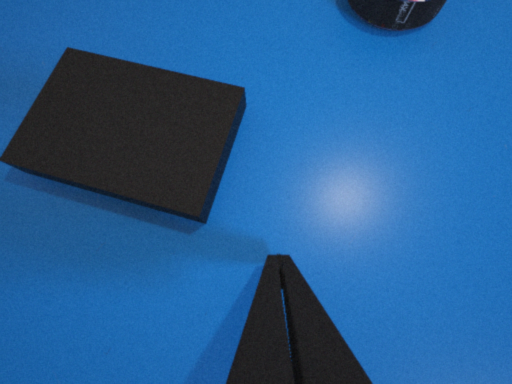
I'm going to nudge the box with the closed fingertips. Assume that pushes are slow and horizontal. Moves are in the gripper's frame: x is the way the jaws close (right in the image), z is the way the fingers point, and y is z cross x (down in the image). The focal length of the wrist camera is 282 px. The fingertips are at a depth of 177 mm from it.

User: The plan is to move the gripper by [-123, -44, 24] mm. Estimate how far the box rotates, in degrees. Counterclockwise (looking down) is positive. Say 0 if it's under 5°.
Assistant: 0

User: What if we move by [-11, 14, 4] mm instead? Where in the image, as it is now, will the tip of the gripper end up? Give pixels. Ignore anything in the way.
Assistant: [260, 280]

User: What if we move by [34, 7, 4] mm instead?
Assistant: [330, 270]
